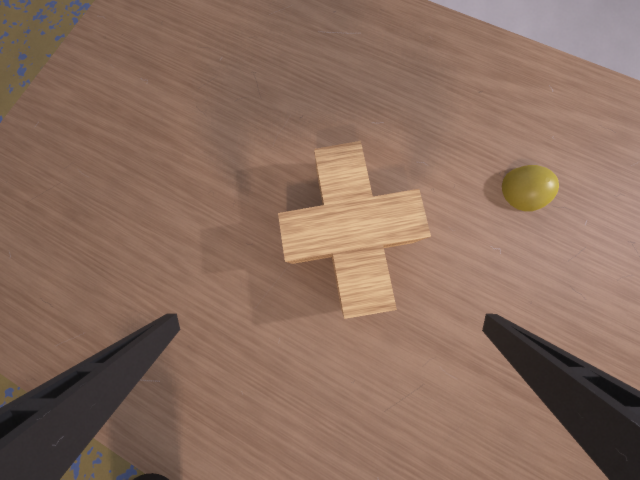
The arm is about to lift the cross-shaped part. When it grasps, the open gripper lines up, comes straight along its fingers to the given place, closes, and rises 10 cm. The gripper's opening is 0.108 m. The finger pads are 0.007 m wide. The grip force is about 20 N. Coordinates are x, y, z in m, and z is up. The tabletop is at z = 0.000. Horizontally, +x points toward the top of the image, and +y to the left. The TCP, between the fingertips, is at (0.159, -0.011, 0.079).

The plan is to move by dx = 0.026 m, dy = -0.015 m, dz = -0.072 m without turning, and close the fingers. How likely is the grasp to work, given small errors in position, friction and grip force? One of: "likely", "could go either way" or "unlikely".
could go either way
